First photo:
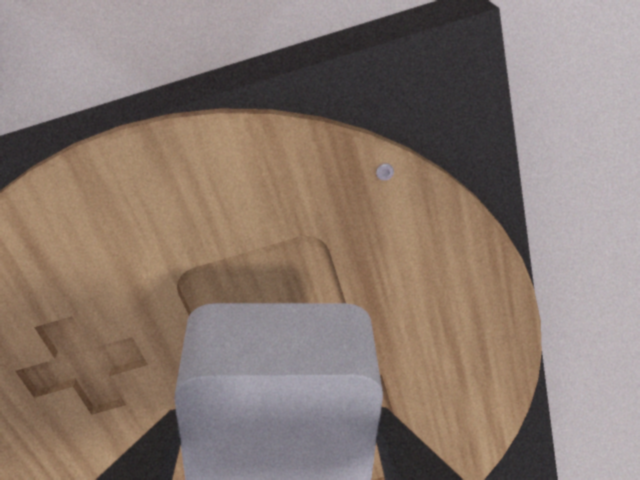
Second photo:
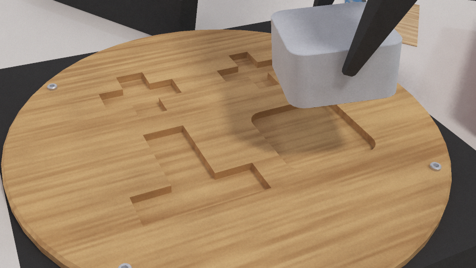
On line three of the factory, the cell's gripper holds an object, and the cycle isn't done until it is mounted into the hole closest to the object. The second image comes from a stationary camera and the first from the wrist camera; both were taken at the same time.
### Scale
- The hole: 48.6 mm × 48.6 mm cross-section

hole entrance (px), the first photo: (269, 313)
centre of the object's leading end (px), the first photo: (279, 368)
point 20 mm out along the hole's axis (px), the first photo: (272, 354)
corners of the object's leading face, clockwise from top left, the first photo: (184, 302), (373, 302), (359, 423), (198, 425)
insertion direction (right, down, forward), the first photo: [-0.11, -0.50, 0.86]
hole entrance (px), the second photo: (312, 130)
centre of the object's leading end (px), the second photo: (330, 76)
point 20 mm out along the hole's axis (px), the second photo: (317, 96)
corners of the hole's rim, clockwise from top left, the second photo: (245, 115), (326, 95), (382, 147), (294, 173)
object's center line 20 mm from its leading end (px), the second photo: (332, 36)
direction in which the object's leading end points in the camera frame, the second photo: [0.06, 0.82, 0.57]
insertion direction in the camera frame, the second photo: [-0.04, 0.80, 0.60]
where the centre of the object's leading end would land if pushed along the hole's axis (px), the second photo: (321, 131)
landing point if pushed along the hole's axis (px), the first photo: (274, 301)

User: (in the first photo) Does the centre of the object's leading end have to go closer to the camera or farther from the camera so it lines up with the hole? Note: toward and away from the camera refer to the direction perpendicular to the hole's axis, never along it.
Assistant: farther

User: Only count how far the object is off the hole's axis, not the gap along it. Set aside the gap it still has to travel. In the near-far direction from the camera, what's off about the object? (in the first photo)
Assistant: It's too near the camera.

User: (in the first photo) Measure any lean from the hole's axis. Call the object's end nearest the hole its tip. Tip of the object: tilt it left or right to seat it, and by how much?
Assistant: Left by 3°

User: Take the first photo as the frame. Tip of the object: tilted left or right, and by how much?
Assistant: Right by 3°

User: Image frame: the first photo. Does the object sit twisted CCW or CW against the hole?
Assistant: It sits twisted 17° CW.

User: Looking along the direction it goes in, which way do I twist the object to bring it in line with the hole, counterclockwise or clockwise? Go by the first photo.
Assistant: Twist it 17° counterclockwise.

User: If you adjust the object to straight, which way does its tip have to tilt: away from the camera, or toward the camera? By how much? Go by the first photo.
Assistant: Away from the camera, 5 degrees

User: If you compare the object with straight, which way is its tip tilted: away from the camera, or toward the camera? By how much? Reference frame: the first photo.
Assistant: Toward the camera, 5 degrees

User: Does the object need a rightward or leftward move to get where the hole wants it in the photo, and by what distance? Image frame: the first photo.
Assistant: Leftward, 2 mm
